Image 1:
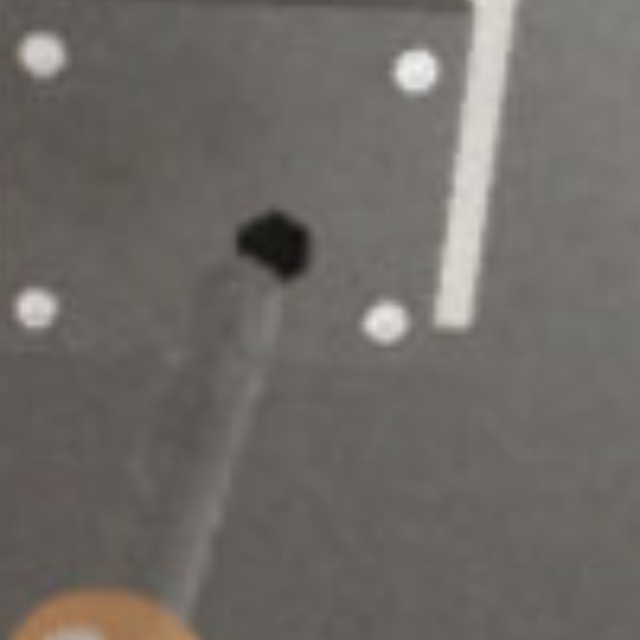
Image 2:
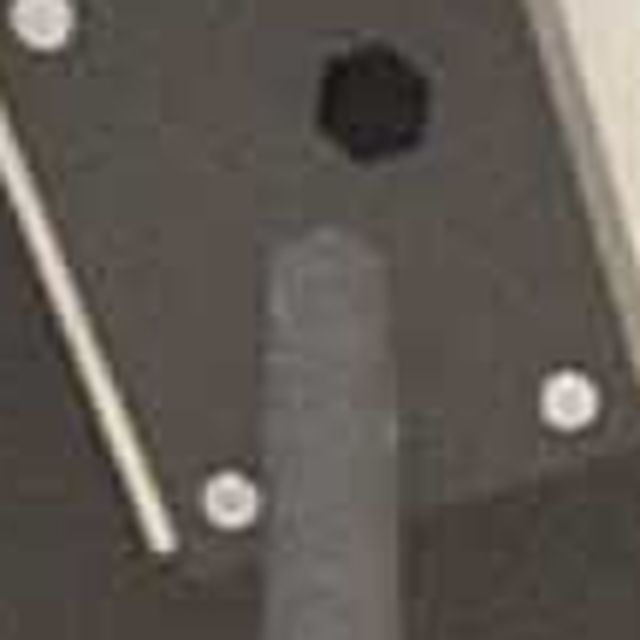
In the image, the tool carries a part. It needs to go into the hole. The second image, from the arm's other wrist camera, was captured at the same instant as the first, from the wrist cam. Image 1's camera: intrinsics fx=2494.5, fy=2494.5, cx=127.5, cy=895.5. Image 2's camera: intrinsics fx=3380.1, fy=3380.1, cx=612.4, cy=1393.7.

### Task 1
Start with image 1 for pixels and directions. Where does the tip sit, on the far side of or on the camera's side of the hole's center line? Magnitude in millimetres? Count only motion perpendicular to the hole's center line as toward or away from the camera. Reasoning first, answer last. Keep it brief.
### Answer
Image 1: tip at (242, 292), hole at (272, 250)
Image 2: tip at (328, 276), hole at (372, 105)
Let g be the gap along the axis, d the offset away from image 1's camera, and s the offset to the right in image 1
s ≈ -3.6 mm
In image 1 it looks 3.4 mm out along the axis: 0.41 g + 0.91 d + 0.01 s = 3.4
In image 2 it looks 11.2 mm out along the axis: 0.3 g - 0.59 d - 0.75 s = 11.2
Solving: g = 19.0 mm, d = -4.8 mm
Final answer: 4.8 mm to the camera's side
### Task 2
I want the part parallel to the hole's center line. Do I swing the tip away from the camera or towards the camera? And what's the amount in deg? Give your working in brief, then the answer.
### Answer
Tip at (242, 292)
50 mm back along its center line: (157, 539)
If it were straight, that would be at (274, 555)
The difference has a component of 26.9 px towards the camera
At about 10.72 px/mm, that's 26.9 / 10.72 = 2.5 mm
Its rear end leans asin(2.5 / 50) = 3° that way, so its tip points away from the camera
Final answer: 3° towards
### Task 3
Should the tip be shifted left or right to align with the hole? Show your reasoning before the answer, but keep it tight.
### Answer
Tip at (242, 292), hole at (272, 250)
Gap along the axis ≈ 19.0 mm
Pushed straight in, it lands at (232, 213)
Its miss has a component of 34.6 px left
Scale that way ≈ 9.7 px/mm
Offset = 34.6 / 9.7 = 3.6 mm
Final answer: right
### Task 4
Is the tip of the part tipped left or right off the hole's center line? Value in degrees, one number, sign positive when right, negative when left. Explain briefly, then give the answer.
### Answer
Tip at (242, 292)
50 mm back along its center line: (157, 539)
If it were straight, that would be at (274, 555)
The difference has a component of 113.4 px left
At about 12.32 px/mm, that's 113.4 / 12.32 = 9.2 mm
Its rear end leans asin(9.2 / 50) = 11° that way, so its tip points right
Final answer: 11
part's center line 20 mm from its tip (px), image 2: (330, 444)
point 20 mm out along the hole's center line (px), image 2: (360, 201)
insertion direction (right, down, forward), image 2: [-0.02, -0.62, 0.79]
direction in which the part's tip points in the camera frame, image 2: [-0.06, -0.75, 0.66]
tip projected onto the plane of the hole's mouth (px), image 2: (341, 182)
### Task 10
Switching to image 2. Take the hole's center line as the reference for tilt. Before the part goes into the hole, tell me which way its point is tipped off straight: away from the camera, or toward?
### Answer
Toward
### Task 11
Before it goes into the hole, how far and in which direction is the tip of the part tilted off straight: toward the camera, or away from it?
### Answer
10° toward the camera
